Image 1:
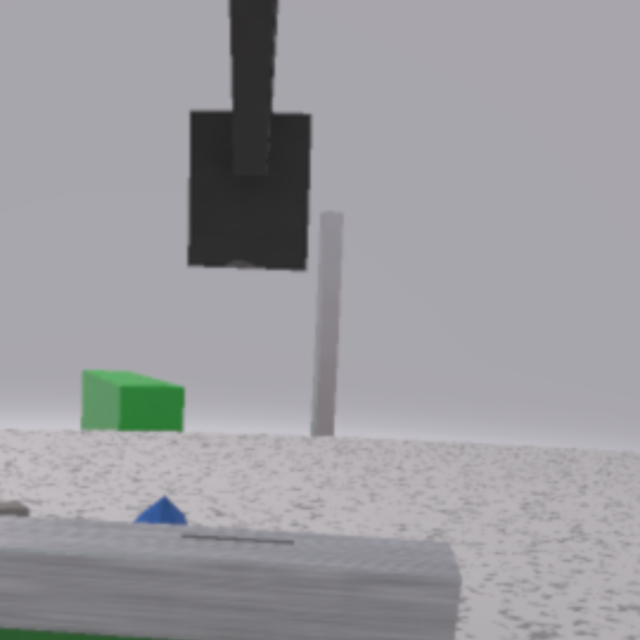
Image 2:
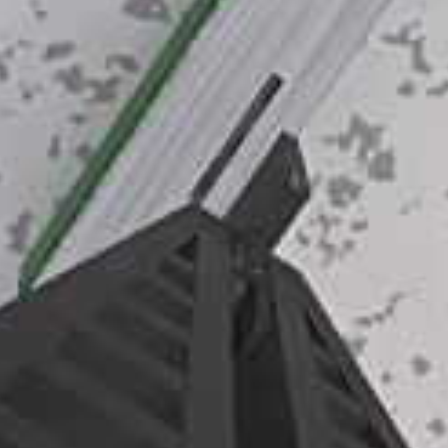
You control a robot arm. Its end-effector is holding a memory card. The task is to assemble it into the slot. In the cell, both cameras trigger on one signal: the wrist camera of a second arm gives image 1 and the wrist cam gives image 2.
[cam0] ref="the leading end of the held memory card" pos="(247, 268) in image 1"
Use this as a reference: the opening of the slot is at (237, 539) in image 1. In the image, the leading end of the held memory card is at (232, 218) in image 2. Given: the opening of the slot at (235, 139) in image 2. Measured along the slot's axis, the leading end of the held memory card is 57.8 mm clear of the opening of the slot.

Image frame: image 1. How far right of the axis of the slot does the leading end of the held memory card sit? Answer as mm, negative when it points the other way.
0.0
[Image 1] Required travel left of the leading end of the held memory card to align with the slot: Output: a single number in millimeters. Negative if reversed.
0.0
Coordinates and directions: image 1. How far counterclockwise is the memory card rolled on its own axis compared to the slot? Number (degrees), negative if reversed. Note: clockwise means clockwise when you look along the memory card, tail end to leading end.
0
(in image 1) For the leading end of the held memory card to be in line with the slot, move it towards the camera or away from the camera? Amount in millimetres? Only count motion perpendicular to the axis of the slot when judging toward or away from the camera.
0.0 mm
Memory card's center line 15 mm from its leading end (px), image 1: (249, 194)
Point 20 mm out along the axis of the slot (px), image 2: (235, 161)
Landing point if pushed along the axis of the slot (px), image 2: (235, 139)
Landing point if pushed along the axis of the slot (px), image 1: (237, 539)
